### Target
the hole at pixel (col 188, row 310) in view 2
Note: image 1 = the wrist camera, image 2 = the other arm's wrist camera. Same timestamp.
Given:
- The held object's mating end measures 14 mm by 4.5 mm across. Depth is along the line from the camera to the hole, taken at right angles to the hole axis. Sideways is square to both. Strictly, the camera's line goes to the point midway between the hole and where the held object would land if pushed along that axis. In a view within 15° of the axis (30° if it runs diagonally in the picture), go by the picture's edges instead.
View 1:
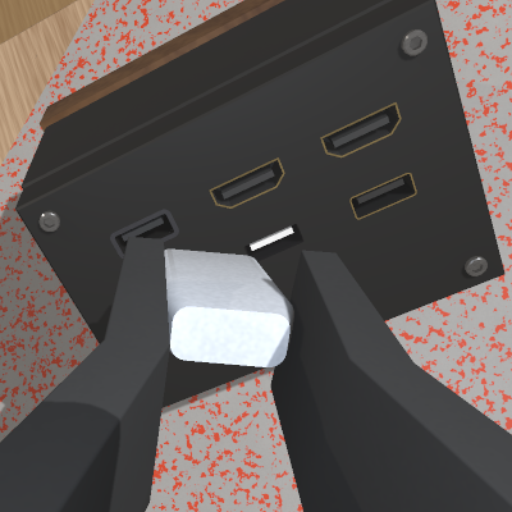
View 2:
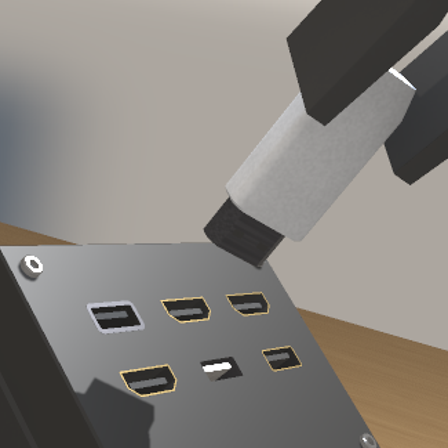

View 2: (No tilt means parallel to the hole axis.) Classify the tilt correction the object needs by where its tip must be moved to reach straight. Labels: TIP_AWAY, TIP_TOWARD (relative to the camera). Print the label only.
TIP_AWAY
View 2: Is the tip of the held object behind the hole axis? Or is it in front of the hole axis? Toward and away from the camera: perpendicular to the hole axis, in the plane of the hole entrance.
in front
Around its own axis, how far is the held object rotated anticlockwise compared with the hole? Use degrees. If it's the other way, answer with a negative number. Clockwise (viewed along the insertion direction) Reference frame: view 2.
-31
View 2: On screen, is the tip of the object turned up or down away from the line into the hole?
down
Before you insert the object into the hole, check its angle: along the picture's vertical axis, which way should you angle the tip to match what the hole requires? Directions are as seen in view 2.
Up
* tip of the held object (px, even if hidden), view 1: [201, 266]
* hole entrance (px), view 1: [248, 186]
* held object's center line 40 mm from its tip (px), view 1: [225, 326]
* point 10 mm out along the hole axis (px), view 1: [254, 203]
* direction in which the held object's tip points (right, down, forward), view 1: [0.03, -0.31, 0.95]
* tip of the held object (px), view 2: [233, 250]
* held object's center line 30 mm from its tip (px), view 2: [332, 129]
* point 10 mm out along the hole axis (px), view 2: [220, 283]
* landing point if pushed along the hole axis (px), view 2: [153, 318]
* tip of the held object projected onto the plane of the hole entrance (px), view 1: [193, 217]
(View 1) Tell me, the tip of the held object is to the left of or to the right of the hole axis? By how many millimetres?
left, 13 mm
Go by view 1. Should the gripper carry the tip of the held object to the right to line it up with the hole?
yes
